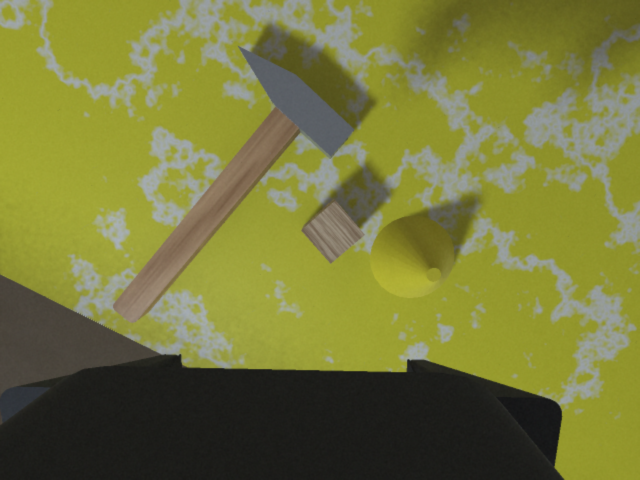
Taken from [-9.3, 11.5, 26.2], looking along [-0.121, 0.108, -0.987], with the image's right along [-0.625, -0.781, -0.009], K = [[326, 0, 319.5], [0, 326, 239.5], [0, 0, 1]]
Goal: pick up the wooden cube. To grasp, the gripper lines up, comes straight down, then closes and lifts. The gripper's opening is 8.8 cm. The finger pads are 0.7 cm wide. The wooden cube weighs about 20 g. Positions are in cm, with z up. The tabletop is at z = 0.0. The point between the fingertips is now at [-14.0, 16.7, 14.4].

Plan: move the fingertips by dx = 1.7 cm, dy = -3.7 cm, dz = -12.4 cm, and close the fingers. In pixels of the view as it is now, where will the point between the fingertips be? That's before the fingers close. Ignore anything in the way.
[332, 229]

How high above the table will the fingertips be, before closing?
2.0 cm

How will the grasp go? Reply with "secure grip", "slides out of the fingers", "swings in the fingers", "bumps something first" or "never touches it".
secure grip

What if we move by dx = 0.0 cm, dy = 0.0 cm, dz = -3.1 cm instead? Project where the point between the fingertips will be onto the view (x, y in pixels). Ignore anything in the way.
[299, 329]

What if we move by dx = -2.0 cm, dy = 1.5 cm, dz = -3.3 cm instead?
[302, 375]

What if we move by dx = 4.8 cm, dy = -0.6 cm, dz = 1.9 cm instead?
[206, 273]

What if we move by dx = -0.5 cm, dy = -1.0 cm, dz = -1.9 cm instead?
[322, 337]
